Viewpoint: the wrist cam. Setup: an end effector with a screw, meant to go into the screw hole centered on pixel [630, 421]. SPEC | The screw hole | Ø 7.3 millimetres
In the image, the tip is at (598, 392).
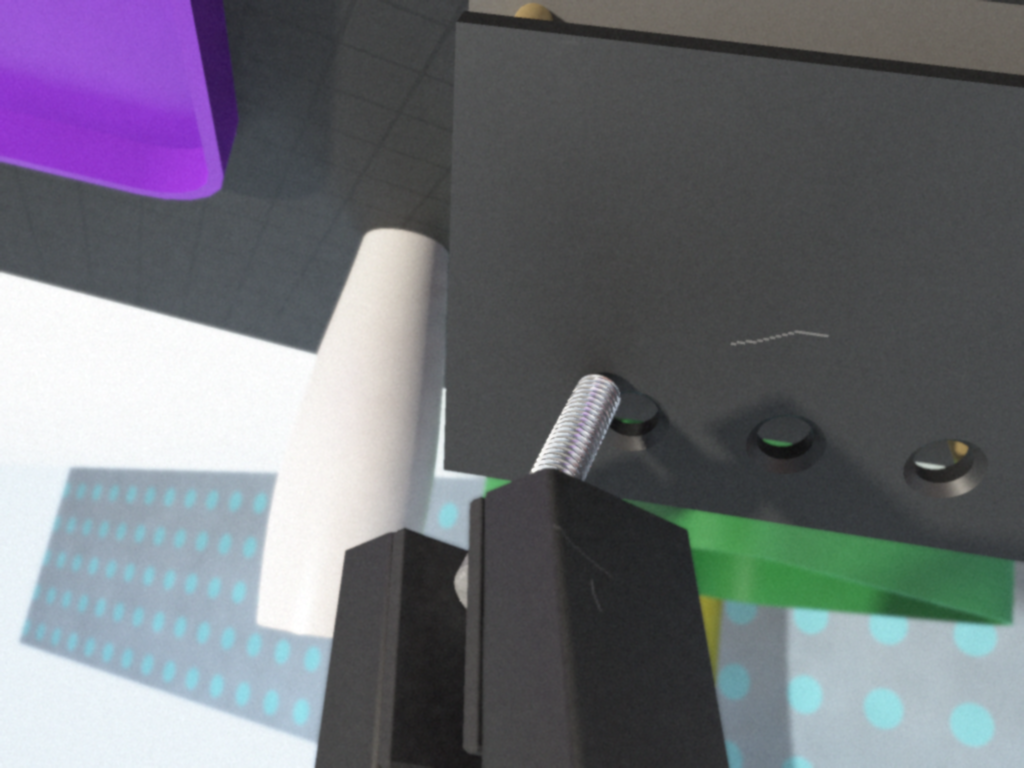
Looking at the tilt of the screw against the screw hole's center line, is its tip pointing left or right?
Right
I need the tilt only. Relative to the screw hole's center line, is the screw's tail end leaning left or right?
Left
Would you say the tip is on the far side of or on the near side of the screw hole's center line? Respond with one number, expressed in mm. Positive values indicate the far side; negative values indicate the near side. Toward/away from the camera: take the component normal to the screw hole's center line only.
-5.4
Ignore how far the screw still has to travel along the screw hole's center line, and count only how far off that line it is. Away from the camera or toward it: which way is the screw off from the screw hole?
toward
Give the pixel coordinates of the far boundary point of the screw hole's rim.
(628, 442)
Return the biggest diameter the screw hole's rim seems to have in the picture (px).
56 px
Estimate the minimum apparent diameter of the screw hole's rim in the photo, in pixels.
43 px
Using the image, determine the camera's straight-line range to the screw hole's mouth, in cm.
12.3 cm
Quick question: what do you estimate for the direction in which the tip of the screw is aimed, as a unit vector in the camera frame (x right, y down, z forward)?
[0.35, -0.56, 0.75]
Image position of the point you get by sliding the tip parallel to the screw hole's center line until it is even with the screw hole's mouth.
(599, 384)
